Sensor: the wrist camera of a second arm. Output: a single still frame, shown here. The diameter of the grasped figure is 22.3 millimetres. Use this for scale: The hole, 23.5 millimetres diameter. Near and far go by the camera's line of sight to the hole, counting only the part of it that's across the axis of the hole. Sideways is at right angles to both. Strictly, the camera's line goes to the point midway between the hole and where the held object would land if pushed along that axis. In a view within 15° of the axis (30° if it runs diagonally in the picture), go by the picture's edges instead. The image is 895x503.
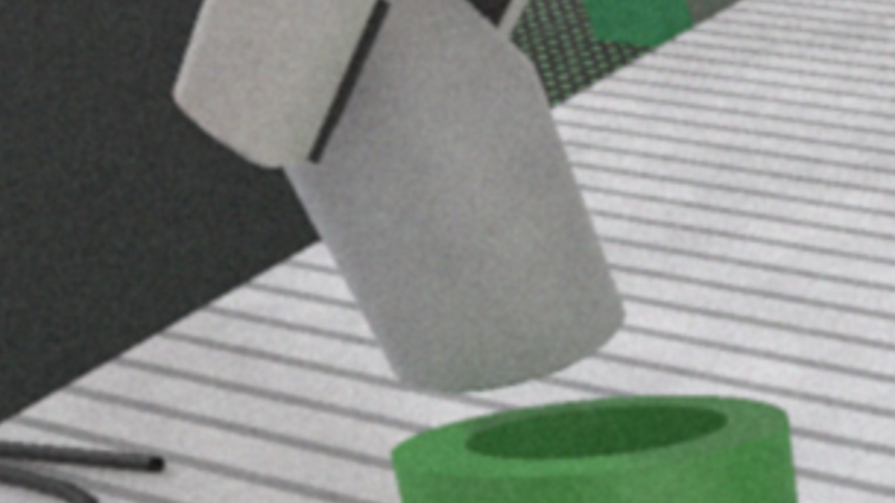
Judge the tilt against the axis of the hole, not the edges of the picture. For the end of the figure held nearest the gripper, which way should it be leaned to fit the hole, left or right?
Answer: right
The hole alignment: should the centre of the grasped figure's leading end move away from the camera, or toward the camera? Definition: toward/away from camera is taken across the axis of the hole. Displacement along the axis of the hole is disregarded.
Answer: Toward
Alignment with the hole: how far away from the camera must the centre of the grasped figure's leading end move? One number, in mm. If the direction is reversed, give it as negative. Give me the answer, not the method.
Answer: -13
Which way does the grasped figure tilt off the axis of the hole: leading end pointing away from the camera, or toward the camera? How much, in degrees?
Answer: Away, 16°
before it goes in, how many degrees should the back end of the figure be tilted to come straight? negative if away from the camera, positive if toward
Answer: -16°
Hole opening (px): (601, 429)
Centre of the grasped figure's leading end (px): (513, 339)
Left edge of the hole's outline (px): (464, 444)
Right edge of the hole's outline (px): (727, 416)
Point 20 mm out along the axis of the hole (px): (567, 220)
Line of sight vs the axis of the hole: 78°
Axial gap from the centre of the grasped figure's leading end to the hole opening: 8 mm
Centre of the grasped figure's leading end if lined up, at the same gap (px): (589, 353)
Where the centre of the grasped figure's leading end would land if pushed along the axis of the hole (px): (527, 411)
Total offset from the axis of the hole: 15 mm
